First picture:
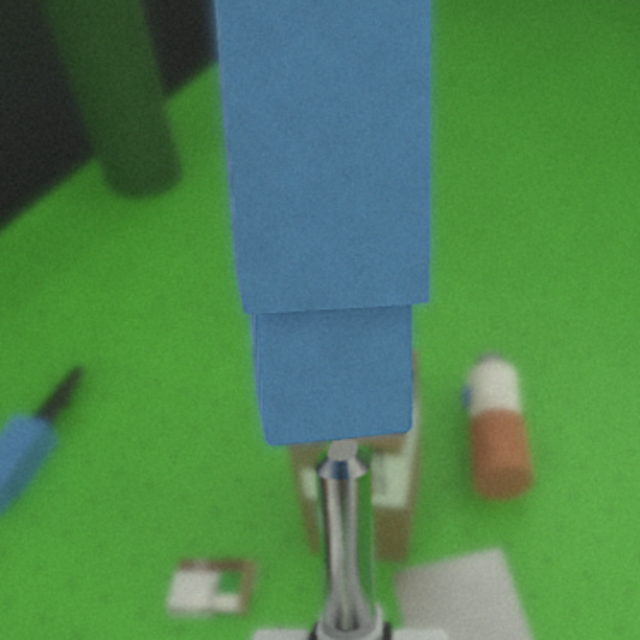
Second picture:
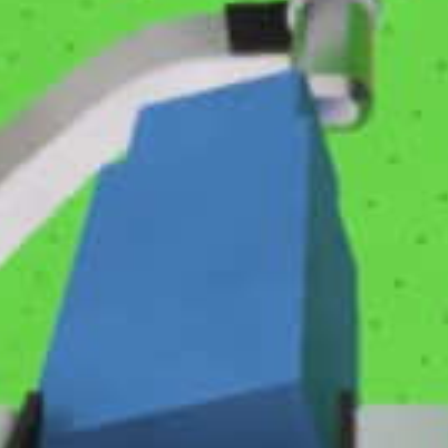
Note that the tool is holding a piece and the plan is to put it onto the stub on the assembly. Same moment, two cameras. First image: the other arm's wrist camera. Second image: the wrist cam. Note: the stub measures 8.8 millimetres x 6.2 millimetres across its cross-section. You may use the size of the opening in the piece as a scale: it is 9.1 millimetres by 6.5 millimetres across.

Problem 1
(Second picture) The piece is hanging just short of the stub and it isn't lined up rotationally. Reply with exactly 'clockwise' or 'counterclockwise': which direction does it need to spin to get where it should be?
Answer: clockwise
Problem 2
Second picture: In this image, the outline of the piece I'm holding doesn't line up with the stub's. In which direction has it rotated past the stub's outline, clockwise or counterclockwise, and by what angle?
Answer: Counterclockwise, 15°.
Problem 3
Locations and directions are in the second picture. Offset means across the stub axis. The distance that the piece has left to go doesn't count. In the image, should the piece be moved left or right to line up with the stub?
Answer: Right
